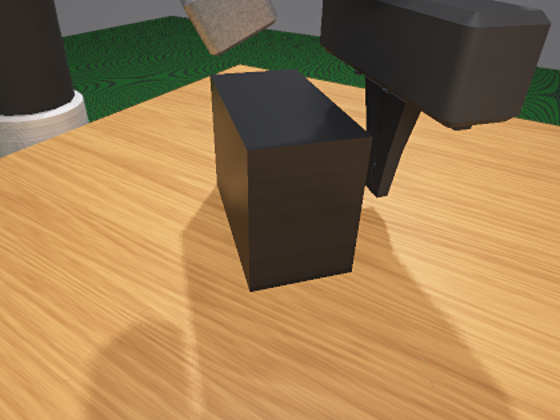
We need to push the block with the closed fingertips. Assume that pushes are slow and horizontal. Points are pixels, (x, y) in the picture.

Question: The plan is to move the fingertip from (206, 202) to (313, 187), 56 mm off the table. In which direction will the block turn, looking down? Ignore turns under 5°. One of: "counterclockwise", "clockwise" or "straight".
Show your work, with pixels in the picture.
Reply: In the picture, it goes mostly right.
The center of mass is at (275, 166). Projected to the push's height, it's at (276, 142).
The push's line passes below the center of mass.
Pushing right, below the center of mass, turns it counterclockwise.
Answer: counterclockwise
